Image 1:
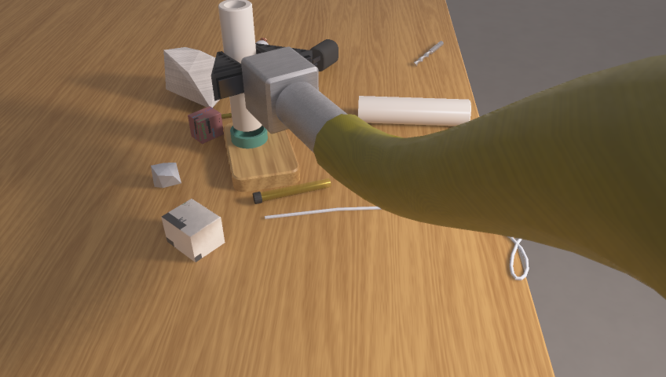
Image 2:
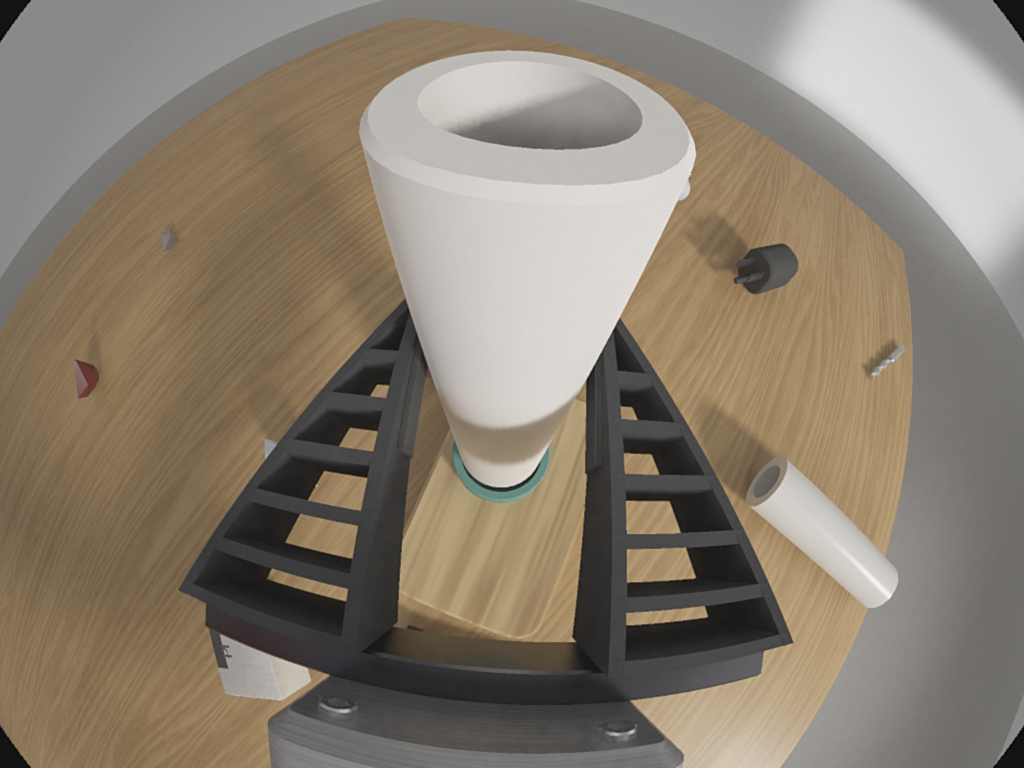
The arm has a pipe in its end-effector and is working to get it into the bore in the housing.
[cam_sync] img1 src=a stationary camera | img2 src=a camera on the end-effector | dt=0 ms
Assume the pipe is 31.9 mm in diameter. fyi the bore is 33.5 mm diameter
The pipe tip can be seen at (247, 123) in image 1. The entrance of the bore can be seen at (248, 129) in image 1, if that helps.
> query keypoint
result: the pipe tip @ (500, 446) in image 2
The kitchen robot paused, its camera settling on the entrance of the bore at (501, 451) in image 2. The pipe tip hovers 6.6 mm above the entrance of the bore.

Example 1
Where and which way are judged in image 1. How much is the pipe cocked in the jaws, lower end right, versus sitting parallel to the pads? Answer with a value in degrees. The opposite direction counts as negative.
0
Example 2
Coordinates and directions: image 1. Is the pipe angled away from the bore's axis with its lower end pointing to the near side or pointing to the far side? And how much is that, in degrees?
0 degrees
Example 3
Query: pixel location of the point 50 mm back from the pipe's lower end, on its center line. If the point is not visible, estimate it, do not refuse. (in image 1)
(243, 82)
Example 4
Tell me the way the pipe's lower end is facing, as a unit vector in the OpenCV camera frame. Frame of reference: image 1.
[0.00, 0.78, 0.62]
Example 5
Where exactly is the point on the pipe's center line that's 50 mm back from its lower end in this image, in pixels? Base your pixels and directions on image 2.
(504, 402)
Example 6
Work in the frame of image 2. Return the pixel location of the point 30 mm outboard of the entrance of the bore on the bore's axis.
(503, 431)
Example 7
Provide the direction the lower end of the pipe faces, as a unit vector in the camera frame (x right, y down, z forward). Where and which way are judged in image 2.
[-0.05, 0.39, 0.92]
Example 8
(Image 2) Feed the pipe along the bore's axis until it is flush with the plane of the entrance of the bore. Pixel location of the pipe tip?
(500, 450)
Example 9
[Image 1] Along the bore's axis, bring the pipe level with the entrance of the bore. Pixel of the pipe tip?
(248, 128)
